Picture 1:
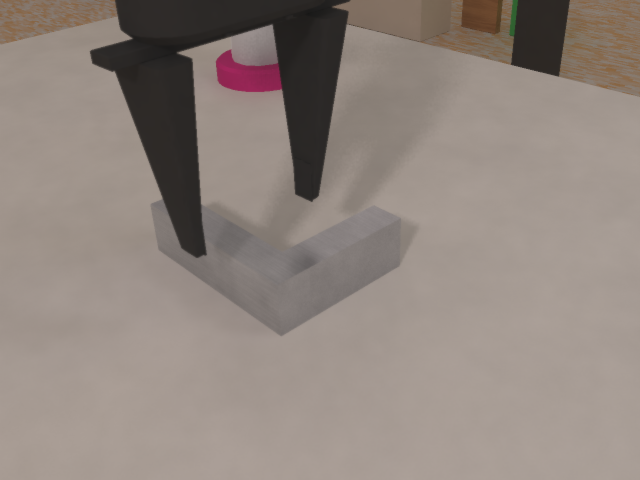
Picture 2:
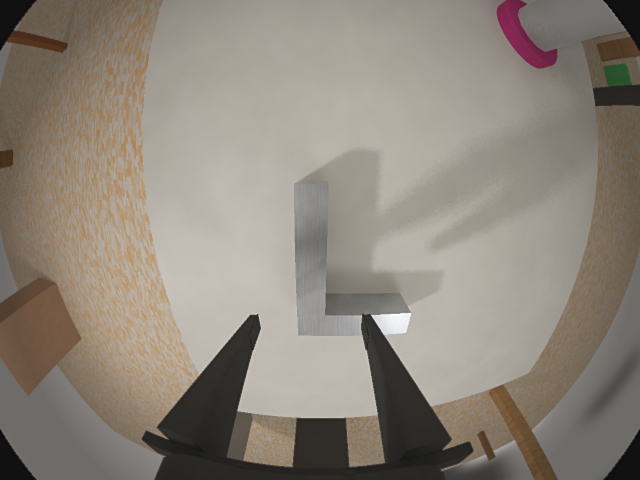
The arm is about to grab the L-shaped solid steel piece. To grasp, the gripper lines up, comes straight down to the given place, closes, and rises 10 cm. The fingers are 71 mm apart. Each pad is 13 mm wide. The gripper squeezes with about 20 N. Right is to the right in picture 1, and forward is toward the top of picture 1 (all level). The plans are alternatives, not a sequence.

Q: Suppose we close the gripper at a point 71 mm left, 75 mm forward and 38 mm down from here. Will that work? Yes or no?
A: No

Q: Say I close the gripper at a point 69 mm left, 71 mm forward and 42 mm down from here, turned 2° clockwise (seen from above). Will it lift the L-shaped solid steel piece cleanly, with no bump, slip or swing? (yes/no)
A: no

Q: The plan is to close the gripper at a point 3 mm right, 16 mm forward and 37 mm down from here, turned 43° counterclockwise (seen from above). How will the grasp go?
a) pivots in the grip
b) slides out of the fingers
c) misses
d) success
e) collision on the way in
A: e

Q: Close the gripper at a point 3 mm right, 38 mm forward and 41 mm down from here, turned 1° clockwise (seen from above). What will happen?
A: A finger hits the L-shaped solid steel piece on the way in.

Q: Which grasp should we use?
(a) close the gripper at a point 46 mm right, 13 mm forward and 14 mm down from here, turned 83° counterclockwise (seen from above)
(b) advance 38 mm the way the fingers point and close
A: (b)

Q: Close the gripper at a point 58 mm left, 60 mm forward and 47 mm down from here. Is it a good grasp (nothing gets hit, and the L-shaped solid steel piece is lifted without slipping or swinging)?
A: No
